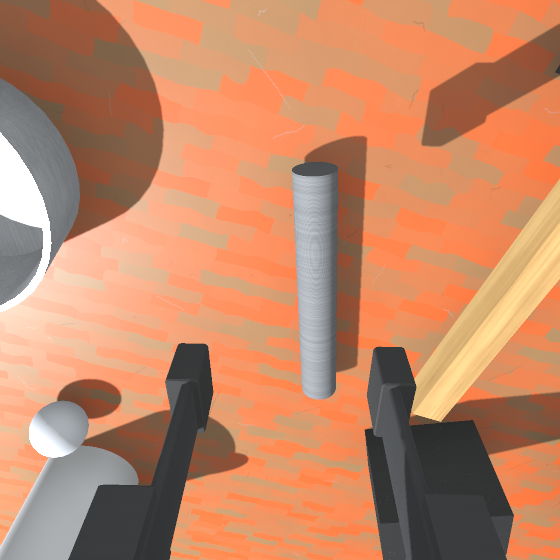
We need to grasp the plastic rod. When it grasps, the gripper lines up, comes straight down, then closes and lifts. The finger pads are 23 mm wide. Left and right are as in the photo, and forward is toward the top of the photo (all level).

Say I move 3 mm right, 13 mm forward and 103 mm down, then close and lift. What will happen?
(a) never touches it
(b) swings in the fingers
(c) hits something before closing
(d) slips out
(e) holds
e
